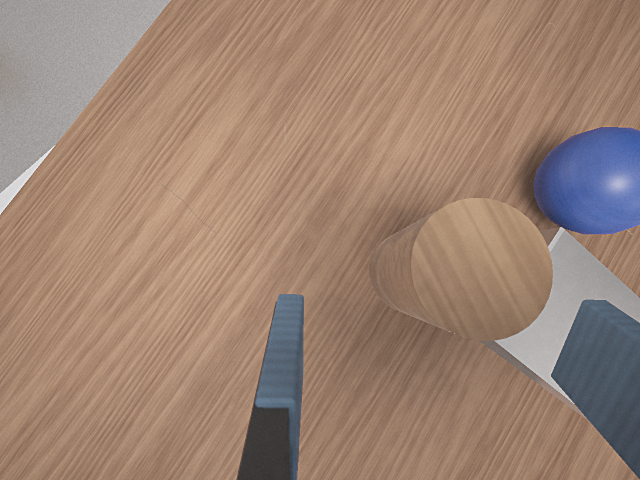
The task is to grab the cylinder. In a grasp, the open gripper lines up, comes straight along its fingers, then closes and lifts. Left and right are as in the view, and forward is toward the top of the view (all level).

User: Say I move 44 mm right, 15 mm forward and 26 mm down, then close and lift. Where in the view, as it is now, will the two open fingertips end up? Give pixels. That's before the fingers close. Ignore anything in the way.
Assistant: (429, 279) and (623, 283)

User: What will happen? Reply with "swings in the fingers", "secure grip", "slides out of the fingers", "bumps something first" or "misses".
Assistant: bumps something first
